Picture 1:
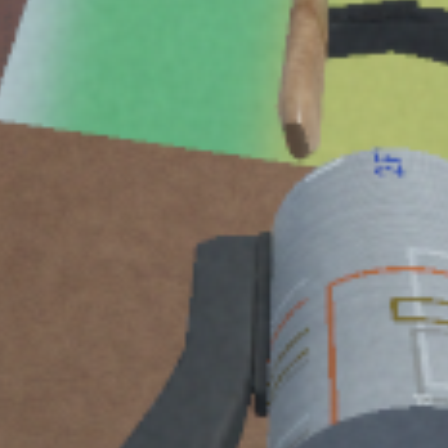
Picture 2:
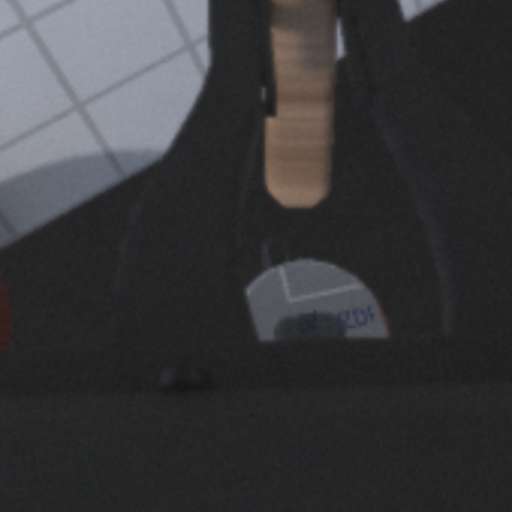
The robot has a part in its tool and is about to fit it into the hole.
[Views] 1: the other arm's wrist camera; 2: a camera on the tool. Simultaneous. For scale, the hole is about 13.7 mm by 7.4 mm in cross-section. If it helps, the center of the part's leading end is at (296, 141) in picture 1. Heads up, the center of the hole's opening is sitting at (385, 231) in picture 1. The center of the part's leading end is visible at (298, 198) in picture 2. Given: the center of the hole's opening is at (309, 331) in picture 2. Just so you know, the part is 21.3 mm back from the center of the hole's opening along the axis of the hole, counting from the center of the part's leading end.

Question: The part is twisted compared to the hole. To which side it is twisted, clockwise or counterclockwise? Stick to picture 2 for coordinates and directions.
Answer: Clockwise
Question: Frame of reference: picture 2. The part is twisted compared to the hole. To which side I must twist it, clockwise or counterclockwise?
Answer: Counterclockwise
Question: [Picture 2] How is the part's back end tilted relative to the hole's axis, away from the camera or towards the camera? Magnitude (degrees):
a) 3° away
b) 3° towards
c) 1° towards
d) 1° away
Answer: b
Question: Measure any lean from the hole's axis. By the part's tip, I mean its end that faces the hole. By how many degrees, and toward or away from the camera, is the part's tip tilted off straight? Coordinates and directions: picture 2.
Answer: 3 degrees, away from the camera.
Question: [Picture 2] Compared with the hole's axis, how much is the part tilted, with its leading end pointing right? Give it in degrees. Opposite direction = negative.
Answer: -3
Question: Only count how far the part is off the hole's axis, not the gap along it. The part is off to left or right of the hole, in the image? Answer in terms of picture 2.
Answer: Left
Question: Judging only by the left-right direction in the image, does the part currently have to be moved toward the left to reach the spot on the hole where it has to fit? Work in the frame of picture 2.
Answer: No
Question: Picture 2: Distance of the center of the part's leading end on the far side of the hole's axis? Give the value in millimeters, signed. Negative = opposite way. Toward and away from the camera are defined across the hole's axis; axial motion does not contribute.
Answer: 11.7
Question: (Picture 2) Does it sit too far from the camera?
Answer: Yes.
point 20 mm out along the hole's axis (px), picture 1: (375, 138)
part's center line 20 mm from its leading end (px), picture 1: (304, 70)
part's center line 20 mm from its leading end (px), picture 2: (299, 127)
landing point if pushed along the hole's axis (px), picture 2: (301, 271)
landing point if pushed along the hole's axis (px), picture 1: (297, 240)
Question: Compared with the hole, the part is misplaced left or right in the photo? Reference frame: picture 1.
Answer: Left
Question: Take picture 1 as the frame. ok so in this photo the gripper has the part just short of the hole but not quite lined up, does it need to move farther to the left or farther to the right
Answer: farther to the right
